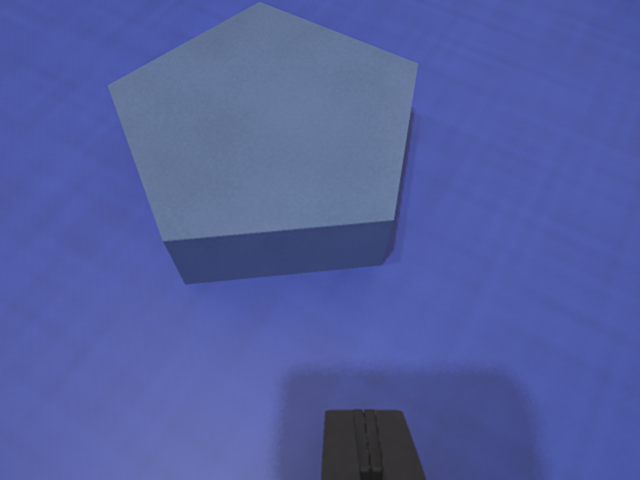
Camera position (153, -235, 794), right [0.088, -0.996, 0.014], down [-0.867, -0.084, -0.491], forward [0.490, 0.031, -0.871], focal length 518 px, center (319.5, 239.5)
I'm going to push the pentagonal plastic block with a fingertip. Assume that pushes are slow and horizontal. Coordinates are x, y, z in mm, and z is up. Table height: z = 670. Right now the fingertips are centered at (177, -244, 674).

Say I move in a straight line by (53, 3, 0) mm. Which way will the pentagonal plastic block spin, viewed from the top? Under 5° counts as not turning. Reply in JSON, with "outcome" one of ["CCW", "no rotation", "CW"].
{"outcome": "CCW"}
